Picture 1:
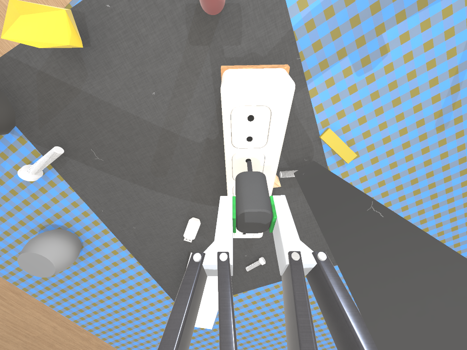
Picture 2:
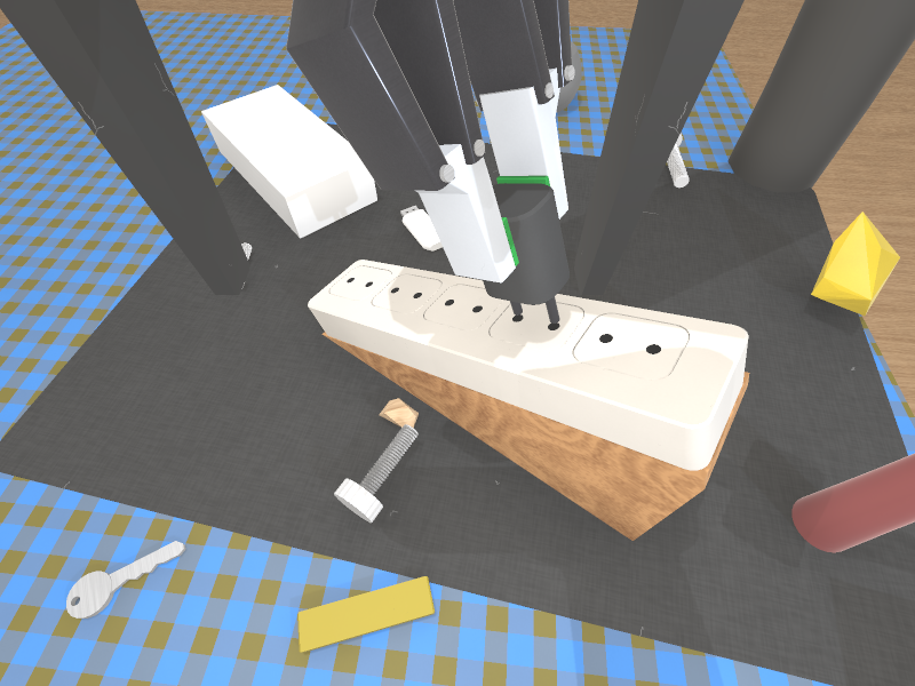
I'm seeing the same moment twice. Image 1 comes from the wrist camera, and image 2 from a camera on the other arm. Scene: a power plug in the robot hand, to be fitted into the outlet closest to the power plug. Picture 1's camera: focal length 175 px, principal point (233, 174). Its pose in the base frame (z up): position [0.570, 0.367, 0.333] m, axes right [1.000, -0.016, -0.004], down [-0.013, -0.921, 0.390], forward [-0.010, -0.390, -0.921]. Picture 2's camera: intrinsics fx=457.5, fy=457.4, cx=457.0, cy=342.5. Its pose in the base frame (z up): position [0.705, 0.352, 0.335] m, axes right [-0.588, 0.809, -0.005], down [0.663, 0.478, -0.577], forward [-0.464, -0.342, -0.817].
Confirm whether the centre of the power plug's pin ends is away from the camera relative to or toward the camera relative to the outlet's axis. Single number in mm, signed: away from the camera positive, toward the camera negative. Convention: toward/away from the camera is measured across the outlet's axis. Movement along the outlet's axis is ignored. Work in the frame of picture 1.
-2

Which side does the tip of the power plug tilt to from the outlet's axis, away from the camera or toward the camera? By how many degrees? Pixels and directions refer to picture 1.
0.0°

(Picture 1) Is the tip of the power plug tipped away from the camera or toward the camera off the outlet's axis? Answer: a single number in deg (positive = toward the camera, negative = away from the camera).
0.0
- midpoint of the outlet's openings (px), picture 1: (247, 168)
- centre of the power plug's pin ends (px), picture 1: (248, 169)
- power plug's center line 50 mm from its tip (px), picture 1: (252, 214)
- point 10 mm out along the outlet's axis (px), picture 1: (248, 175)
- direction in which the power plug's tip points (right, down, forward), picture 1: [0.00, -0.71, 0.70]
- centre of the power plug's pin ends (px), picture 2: (536, 316)
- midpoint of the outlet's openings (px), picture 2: (535, 322)
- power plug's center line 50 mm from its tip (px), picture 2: (509, 217)
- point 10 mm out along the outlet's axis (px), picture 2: (530, 305)
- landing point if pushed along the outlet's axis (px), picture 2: (538, 323)
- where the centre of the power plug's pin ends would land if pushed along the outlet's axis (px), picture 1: (248, 166)
